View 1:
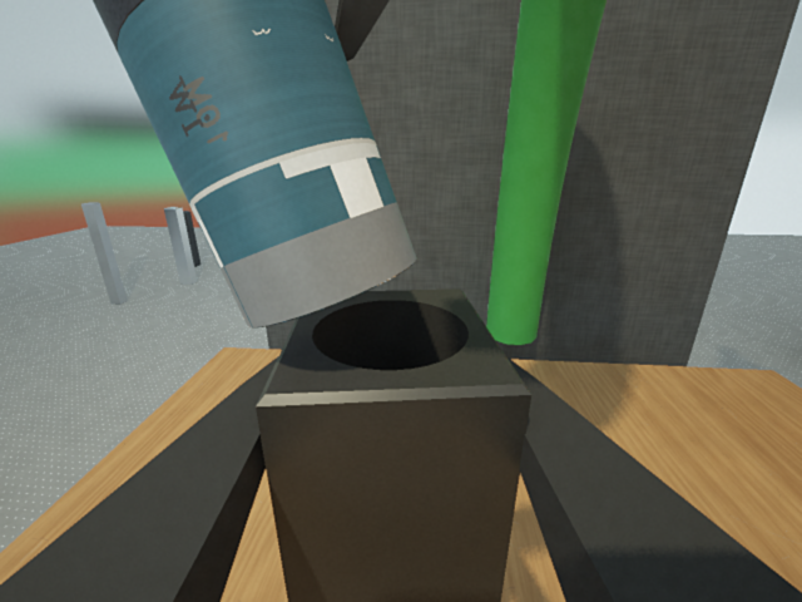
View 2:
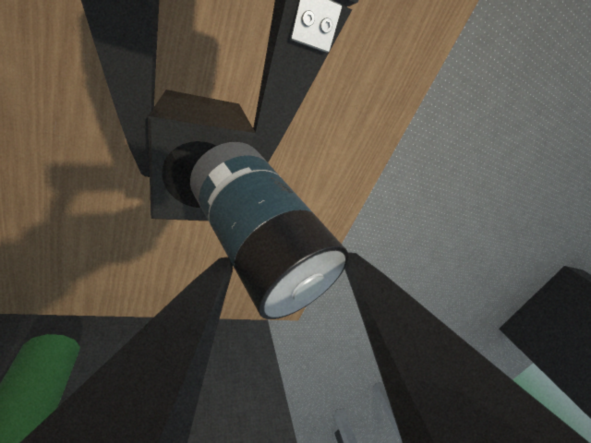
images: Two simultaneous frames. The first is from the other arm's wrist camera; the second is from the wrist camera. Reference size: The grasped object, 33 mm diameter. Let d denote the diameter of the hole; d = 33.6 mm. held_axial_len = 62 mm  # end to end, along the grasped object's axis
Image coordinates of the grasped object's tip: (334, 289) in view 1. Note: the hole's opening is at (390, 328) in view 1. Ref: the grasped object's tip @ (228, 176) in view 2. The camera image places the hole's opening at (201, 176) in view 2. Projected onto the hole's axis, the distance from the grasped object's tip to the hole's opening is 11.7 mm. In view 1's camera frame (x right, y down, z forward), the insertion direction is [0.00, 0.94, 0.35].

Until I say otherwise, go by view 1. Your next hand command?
Swing the grasped object's back end 19° right and 10° toward the camera, pivoting on its tip. Shift the grasped object 11.0 mm right and 6.4 mm away from the camera. Then push it straight in.
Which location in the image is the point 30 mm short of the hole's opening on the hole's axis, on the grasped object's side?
(389, 185)
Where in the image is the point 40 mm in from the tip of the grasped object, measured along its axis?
(243, 67)
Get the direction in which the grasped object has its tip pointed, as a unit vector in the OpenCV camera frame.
[0.34, 0.92, 0.21]
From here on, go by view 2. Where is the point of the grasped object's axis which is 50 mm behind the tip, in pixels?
(288, 259)
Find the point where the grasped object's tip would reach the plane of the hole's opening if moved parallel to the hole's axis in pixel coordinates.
(226, 166)
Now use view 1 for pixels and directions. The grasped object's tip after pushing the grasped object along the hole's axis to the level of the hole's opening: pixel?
(338, 344)
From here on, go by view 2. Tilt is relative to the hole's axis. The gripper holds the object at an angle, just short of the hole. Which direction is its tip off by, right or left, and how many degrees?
Left, 18 degrees
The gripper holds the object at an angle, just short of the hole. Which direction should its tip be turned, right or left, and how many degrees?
Right, 18 degrees
